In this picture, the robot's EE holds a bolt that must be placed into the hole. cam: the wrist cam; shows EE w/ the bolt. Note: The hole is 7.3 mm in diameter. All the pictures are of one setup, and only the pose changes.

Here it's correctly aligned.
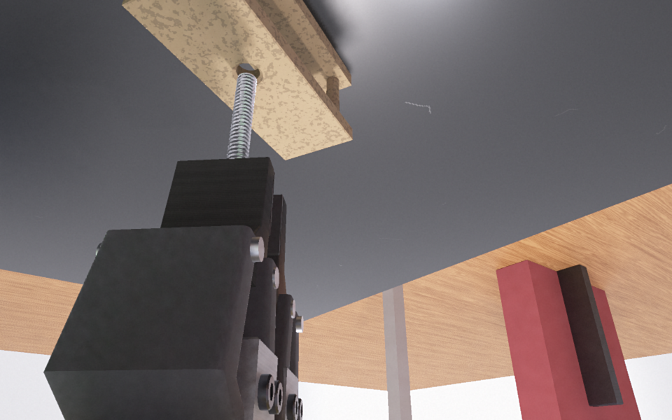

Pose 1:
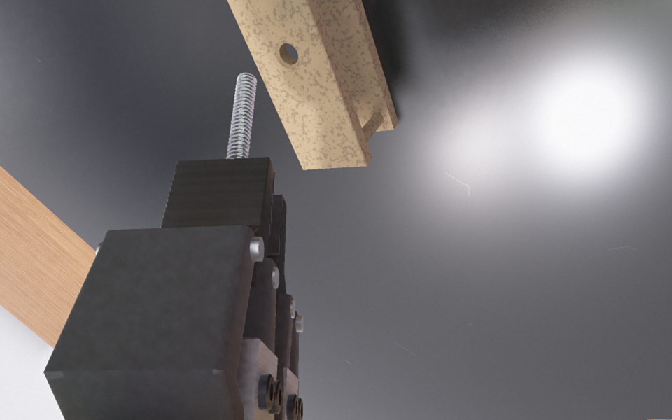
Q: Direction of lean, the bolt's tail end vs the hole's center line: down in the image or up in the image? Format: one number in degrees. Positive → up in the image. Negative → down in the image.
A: -31
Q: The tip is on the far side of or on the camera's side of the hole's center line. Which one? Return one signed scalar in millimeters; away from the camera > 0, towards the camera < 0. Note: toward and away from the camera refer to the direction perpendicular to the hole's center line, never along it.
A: +1.8
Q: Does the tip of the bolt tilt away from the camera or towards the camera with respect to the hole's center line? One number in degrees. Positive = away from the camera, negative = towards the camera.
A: +8
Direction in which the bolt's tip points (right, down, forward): [0.00, -0.88, 0.47]

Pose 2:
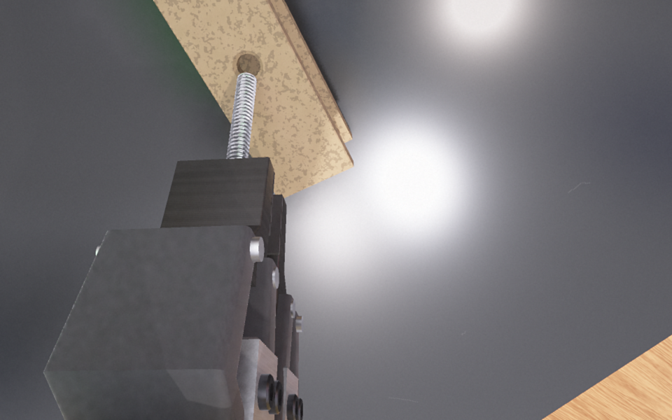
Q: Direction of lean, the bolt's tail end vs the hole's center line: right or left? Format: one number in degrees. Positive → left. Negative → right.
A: -1
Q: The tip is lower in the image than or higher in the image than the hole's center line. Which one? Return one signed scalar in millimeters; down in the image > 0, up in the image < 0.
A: +3.1
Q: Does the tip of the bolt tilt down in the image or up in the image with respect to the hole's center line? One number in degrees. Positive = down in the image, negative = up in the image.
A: -33
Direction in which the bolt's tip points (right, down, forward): [0.00, -0.88, 0.47]

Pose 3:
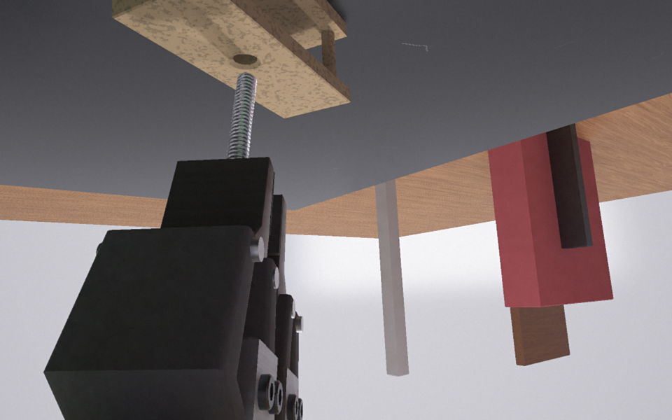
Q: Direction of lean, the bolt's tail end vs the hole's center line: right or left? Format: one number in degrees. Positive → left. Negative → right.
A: +6
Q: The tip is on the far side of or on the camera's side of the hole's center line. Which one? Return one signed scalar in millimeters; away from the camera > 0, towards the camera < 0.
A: +1.9
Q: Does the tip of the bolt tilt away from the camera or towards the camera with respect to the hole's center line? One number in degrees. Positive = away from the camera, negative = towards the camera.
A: +17
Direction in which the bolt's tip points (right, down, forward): [0.00, -0.88, 0.47]

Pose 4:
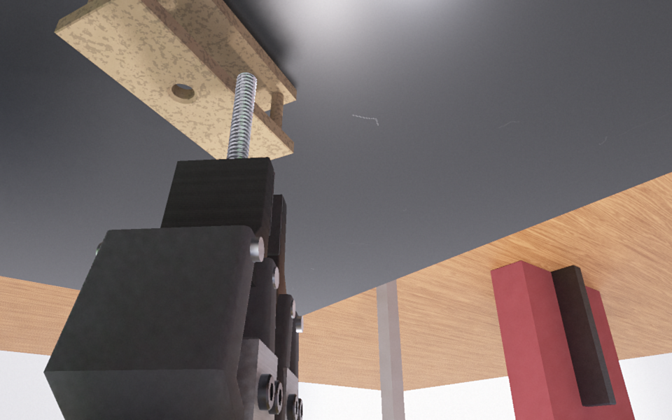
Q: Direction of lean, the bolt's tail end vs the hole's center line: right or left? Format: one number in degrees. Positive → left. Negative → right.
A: 0
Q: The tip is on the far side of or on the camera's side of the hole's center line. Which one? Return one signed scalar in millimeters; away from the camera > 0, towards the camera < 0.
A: -16.1
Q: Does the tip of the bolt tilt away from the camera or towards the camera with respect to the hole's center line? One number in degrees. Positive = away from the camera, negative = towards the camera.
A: 0
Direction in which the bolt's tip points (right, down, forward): [0.00, -0.88, 0.47]

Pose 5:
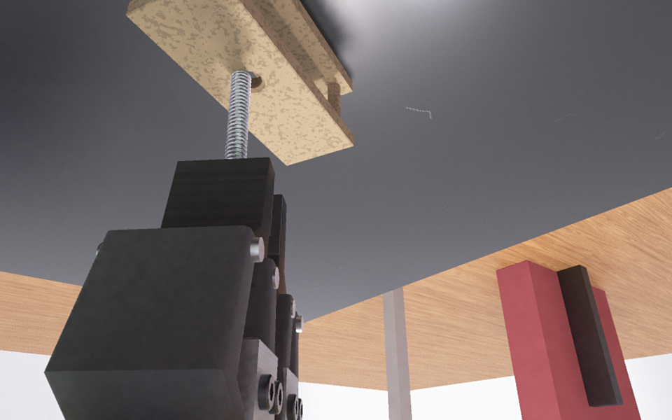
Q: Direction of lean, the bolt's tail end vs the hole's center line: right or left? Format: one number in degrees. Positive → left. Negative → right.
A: -3
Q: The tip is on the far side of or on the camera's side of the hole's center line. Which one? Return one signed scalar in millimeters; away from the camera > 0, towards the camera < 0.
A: -2.3
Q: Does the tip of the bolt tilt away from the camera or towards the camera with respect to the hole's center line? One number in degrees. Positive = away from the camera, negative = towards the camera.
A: -1
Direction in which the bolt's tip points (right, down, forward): [-0.04, -0.89, 0.45]

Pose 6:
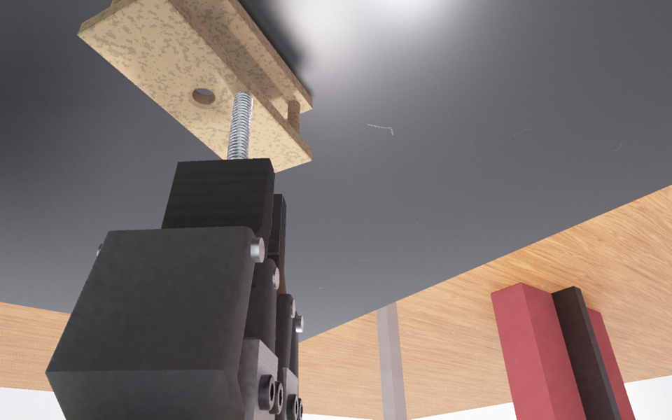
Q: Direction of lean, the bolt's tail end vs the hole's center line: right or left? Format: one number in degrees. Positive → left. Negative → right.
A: 0
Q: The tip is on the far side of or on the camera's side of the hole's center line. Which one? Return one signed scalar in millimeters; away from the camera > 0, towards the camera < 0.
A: -4.4
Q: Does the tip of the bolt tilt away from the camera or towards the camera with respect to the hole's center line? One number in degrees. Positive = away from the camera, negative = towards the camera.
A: +8
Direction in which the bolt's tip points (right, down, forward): [-0.06, -0.77, 0.63]

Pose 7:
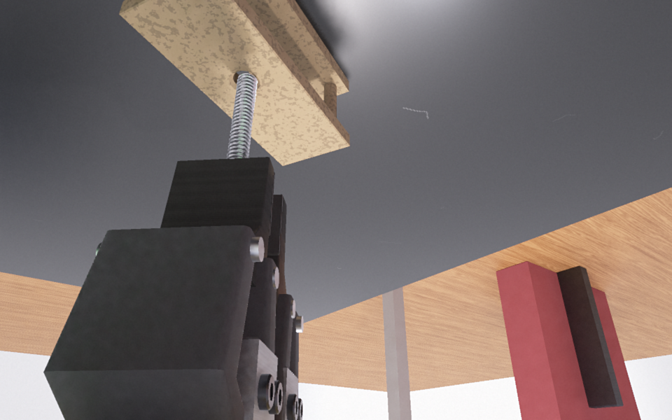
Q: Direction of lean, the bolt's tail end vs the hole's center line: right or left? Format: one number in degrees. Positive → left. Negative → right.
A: 0
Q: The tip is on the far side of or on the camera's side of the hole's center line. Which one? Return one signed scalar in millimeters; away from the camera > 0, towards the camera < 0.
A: -1.6
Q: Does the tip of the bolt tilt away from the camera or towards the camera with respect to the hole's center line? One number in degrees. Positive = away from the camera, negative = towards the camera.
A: 0
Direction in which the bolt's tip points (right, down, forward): [0.00, -0.88, 0.48]
